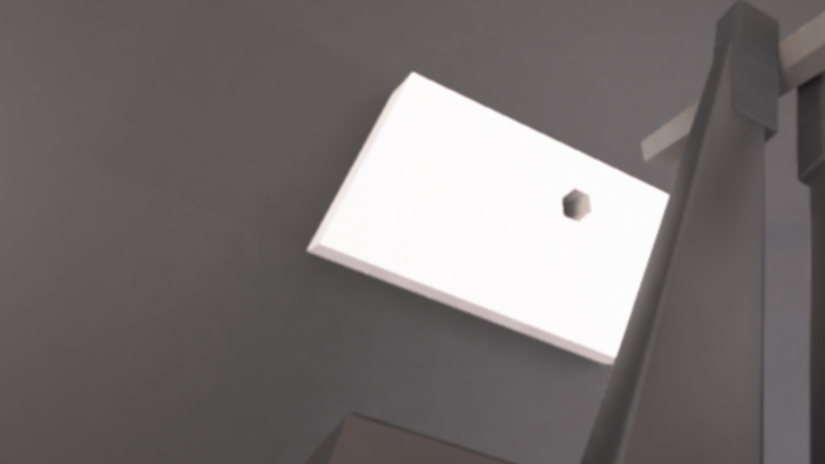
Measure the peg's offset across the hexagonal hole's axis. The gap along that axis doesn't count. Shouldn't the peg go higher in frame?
No
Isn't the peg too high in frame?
Yes
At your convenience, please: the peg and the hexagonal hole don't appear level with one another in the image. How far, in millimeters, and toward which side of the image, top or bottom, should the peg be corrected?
Toward the bottom, 6 mm
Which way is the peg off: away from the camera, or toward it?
toward
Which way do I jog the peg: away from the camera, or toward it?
away
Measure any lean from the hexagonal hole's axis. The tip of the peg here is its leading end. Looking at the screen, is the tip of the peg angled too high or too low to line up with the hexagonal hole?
Too low
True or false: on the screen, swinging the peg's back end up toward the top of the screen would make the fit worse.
True
